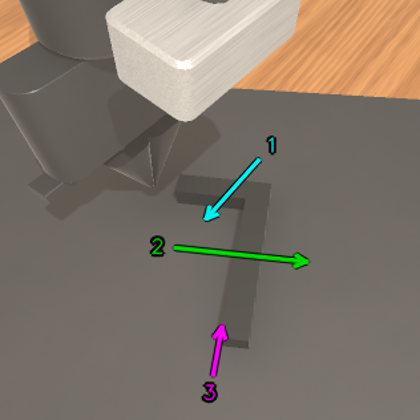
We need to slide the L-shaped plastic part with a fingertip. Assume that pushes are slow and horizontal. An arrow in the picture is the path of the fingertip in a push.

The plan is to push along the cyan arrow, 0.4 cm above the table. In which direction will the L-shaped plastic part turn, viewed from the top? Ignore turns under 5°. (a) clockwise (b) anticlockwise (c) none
b
